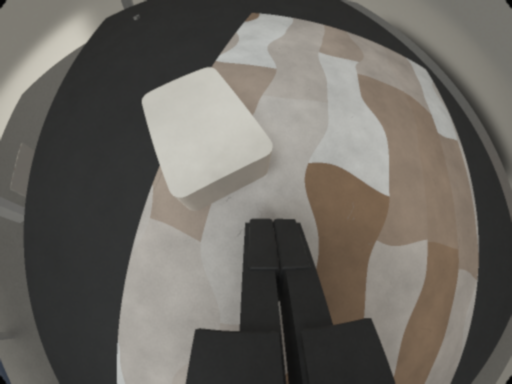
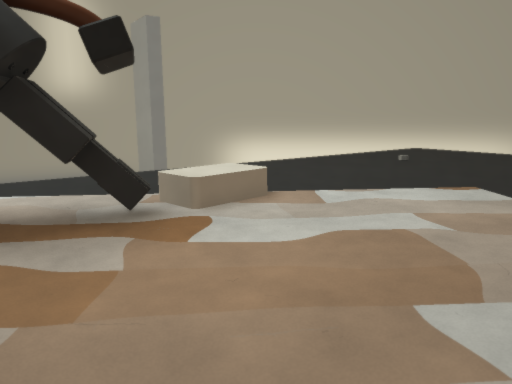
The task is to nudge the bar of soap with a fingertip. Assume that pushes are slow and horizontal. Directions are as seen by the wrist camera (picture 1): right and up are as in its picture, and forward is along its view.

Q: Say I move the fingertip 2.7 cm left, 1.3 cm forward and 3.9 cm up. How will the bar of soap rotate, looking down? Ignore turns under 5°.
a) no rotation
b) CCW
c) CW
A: a

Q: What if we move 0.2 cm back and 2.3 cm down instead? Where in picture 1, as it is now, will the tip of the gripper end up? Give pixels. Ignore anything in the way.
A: (270, 281)
